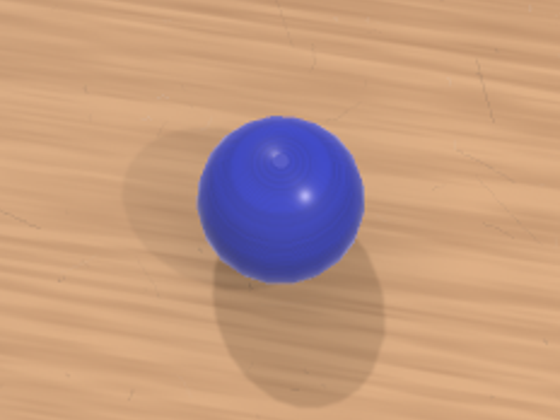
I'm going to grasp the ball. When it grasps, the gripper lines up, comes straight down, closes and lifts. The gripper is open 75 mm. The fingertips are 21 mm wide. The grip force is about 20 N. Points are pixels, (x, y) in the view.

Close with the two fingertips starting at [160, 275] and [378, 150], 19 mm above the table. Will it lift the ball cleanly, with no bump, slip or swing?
Yes
